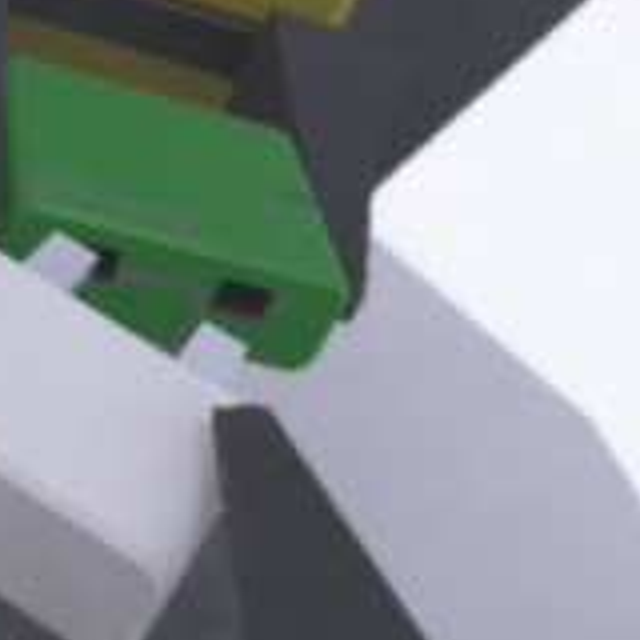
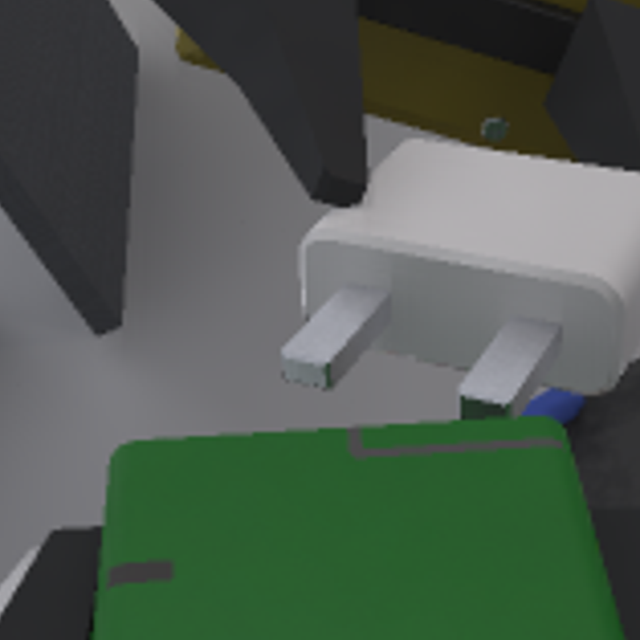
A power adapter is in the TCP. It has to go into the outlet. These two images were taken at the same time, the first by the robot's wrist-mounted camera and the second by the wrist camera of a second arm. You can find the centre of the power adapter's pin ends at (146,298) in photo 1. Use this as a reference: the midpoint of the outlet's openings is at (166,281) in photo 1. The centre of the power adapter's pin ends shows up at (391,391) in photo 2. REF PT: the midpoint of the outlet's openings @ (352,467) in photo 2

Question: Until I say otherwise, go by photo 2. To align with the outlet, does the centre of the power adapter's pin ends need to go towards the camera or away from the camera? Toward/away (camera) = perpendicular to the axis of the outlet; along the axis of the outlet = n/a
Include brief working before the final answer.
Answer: Photo 2: tip at (391,391), outlet at (352,467)
Photo 1: tip at (146,298), outlet at (166,281)
Let g be the gap along the axis, d the offset away from photo 2's camera, and s the offset to the right in photo 2
s ≈ 5.4 mm
In photo 2 it looks 8.1 mm out along the axis: 0.65 g - 0.76 d + 0.02 s = 8.1
In photo 1 it looks 1.5 mm out along the axis: 0.59 g + 0.65 d - 0.48 s = 1.5
Solving: g = 9.5 mm, d = -2.4 mm
Final answer: Away
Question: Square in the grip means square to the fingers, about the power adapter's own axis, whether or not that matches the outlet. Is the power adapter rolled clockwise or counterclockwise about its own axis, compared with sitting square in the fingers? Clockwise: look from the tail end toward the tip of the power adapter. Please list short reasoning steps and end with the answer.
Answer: Across its tip, its midline runs from (280,367) to (509,417)
Square in the fingers, that would run from (286,327) to (498,457)
So it's rolled about 23° clockwise
Final answer: Clockwise
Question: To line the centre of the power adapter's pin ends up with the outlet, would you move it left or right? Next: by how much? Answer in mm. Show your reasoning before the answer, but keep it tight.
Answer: Tip at (391,391), outlet at (352,467)
Gap along the axis ≈ 9.6 mm
Pushed straight in, it lands at (399,445)
Its miss has a component of 49.6 px right
Scale that way ≈ 9.23 px/mm
Offset = 49.6 / 9.23 = 5.4 mm
Final answer: 5.4 mm left
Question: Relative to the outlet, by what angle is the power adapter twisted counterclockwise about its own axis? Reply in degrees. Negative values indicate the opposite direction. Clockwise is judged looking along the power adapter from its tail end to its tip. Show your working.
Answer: Across its tip, its midline runs from (280,367) to (509,417)
Matched to the outlet, that would run from (280,364) to (509,420)
So it's rolled about 2° clockwise
Final answer: -2
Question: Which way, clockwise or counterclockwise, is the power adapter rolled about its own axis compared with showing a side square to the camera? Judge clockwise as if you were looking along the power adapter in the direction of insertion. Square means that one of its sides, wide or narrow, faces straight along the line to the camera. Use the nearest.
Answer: Clockwise
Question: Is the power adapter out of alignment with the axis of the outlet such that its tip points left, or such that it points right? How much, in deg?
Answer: 28° left
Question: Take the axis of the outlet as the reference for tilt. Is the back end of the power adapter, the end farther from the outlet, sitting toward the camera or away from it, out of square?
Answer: Away from it
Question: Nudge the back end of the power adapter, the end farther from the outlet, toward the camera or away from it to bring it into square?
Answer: Toward the camera
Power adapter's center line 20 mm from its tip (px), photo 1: (83,374)
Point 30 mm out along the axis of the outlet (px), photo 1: (198,428)
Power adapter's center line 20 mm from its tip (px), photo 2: (457,308)
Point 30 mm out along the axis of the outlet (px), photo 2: (336,312)
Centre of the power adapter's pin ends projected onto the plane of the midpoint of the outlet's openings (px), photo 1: (138,255)
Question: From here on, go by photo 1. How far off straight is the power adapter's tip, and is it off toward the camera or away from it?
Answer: 13°, away from the camera
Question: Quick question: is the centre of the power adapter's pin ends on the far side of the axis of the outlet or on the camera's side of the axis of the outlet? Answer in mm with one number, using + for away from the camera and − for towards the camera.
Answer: -5.0
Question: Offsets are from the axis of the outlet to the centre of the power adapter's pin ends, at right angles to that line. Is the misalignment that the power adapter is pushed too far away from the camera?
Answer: No
